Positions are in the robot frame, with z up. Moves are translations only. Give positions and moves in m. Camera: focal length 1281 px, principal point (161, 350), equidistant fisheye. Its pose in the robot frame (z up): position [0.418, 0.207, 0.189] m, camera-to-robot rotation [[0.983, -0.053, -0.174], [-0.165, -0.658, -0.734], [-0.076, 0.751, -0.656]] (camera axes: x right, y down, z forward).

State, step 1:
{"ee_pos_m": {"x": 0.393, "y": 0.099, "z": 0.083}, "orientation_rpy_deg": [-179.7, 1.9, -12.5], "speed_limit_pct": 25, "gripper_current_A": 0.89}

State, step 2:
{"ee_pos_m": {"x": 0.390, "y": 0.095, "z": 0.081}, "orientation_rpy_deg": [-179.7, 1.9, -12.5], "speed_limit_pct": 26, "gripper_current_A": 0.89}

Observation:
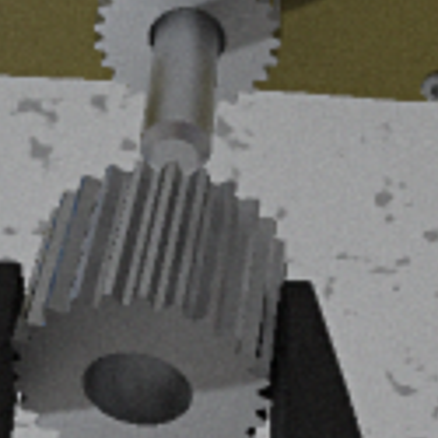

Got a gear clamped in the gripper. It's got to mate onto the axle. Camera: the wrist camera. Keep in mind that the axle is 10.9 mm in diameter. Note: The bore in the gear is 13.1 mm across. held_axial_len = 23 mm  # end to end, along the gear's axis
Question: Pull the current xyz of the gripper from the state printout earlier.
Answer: {"x": 0.390, "y": 0.095, "z": 0.081}
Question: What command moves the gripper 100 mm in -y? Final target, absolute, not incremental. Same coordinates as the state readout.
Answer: {"x": 0.390, "y": -0.005, "z": 0.081}
